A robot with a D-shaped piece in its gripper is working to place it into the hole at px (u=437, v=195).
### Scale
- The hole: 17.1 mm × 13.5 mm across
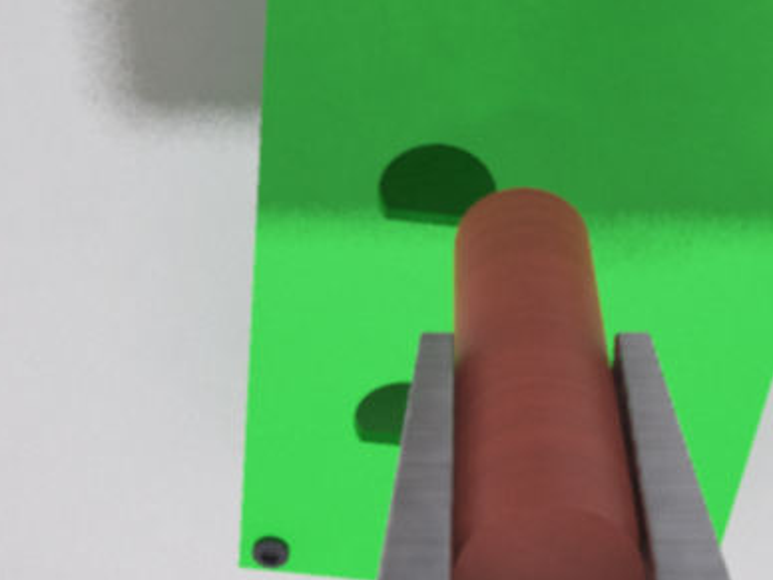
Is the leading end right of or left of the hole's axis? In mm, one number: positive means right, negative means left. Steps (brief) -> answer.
Leading end at [521, 247], hole at [437, 195]
Gap along the axis ≈ 27.7 mm
Pushed straight in, it lands at [519, 135]
Its miss has a component of 80.5 px right
Scale that way ≈ 7.12 px/mm
Offset = 80.5 / 7.12 = 11.3 mm
Answer: +11.3
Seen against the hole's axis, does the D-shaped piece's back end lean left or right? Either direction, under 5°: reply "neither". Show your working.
Leading end at [521, 247]
50 mm back along its center line: [544, 521]
If it were straight, that would be at [528, 548]
The difference has a component of 14.1 px right
At about 10.85 px/mm, that's 14.1 / 10.85 = 1.3 mm
Its back end leans asin(1.3 / 50) = 1° that way, so its leading end points left
Answer: neither
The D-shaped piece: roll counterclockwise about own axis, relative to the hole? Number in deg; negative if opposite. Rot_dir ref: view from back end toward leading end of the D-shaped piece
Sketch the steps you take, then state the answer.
Across its leading end, its midline runs from [454, 247] to [589, 247]
Matched to the hole, that would run from [454, 240] to [588, 254]
So it's rolled about 7° counterclockwise
Answer: +7
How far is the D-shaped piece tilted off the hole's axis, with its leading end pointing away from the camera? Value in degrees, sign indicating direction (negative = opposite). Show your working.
Leading end at [521, 247]
50 mm back along its center line: [544, 521]
If it were straight, that would be at [528, 548]
The difference has a component of 26.2 px closer to the camera
At about 7.81 px/mm, that's 26.2 / 7.81 = 3.4 mm
Its back end leans asin(3.4 / 50) = 4° that way, so its leading end points farther from the camera
Answer: +4
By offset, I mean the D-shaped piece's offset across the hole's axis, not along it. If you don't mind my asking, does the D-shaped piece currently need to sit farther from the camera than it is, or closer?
farther
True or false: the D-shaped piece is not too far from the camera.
True
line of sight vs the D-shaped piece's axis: 30°
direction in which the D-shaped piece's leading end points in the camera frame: [0.00, -0.49, 0.87]
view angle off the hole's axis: 32°
